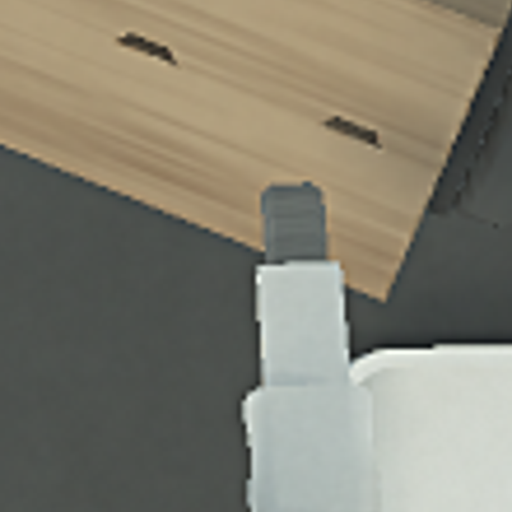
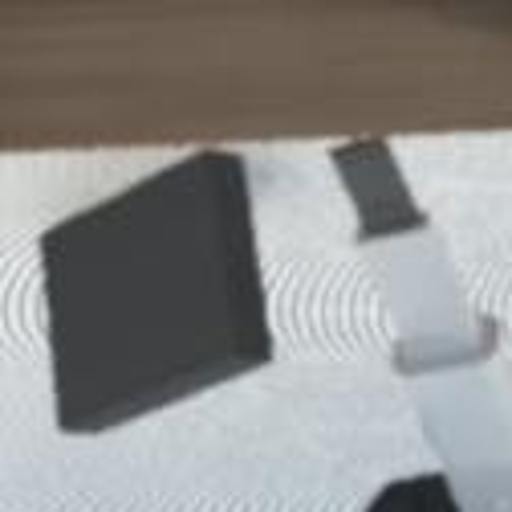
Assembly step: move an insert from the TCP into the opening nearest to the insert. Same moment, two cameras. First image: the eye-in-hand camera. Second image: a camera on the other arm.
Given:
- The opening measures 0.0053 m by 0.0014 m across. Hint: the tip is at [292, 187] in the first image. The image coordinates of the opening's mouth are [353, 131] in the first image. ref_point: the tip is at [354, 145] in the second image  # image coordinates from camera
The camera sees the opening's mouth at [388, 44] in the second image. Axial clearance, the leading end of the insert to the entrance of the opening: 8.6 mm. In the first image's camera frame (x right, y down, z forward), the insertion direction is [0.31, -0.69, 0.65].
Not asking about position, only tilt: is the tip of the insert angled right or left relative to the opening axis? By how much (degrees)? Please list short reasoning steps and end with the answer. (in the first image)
Tip at [292, 187]
20 mm back along its center line: [307, 398]
If it were straight, that would be at [213, 361]
The difference has a component of 101.5 px right
At about 13.75 px/mm, that's 101.5 / 13.75 = 7.4 mm
Its back end leans asin(7.4 / 20) = 22° that way, so its tip points left
So: left, 22°
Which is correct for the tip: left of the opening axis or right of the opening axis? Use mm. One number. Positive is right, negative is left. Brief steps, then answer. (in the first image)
Tip at [292, 187], opening at [353, 131]
Gap along the axis ≈ 8.6 mm
Pushed straight in, it lands at [322, 120]
Its miss has a component of 32.8 px left
Scale that way ≈ 12.5 px/mm
Offset = 32.8 / 12.5 = 2.6 mm
So: -2.6
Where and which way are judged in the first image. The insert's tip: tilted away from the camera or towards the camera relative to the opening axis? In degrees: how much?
towards, 4°
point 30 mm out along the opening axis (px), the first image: [241, 388]
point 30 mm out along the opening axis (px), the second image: [387, 381]
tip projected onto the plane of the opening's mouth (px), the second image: [354, 45]
